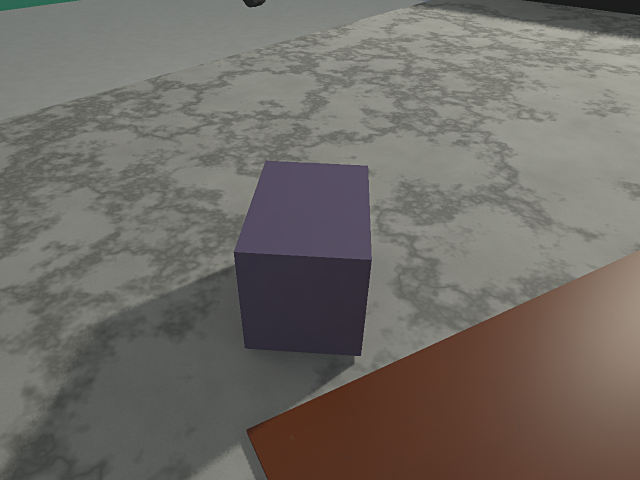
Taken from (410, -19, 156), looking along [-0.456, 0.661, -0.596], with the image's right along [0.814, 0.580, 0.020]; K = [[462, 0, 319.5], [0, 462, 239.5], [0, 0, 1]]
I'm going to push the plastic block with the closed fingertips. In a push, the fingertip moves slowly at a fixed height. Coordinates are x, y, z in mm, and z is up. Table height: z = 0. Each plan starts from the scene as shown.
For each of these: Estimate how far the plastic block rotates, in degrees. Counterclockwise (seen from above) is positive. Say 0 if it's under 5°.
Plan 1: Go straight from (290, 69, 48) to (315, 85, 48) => 16
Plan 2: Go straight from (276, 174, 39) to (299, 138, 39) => 0
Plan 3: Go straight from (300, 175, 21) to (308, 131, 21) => 0
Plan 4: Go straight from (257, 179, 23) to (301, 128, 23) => 0
